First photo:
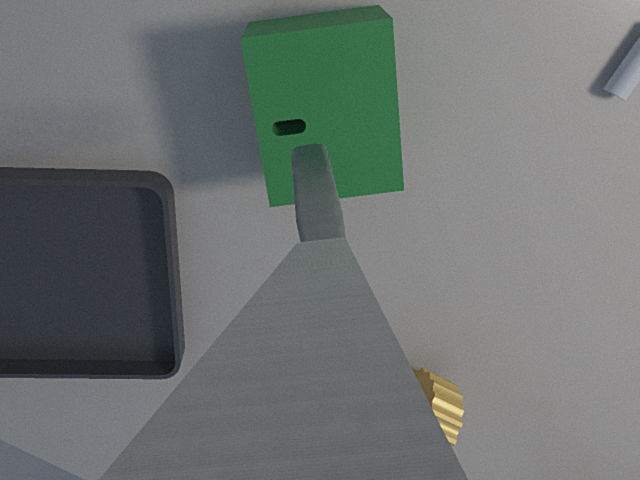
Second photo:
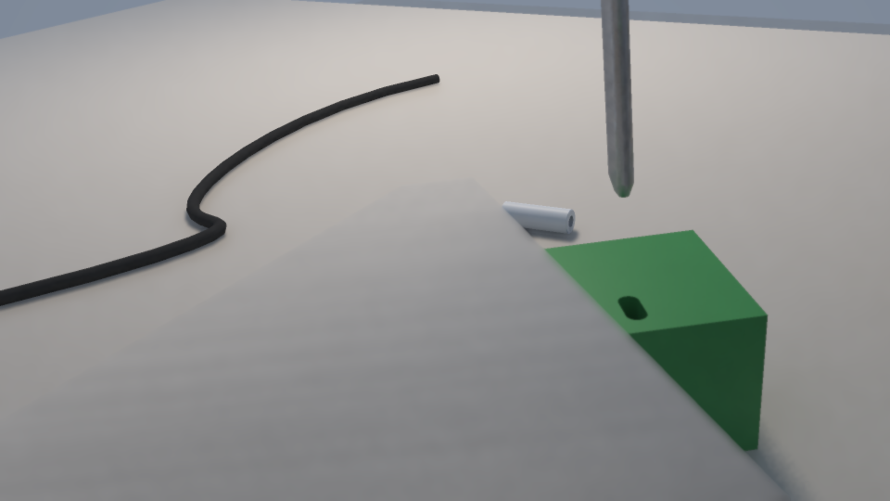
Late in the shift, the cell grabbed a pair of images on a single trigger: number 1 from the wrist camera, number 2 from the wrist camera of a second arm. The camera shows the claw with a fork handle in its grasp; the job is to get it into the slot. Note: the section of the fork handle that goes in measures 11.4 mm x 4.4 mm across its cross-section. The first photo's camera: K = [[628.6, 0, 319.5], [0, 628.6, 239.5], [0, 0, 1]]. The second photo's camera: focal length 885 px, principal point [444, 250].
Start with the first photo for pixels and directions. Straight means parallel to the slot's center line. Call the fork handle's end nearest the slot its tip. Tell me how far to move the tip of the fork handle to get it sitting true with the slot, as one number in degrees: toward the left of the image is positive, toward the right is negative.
-2°

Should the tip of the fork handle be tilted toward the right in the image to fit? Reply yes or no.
yes

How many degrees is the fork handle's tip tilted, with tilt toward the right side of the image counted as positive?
-2°

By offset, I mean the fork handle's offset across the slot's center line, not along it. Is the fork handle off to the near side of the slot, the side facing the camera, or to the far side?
near

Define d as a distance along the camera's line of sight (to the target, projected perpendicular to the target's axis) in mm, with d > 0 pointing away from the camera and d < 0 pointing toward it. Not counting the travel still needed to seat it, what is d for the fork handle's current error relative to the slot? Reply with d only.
-2

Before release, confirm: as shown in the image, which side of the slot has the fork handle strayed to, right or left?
Right
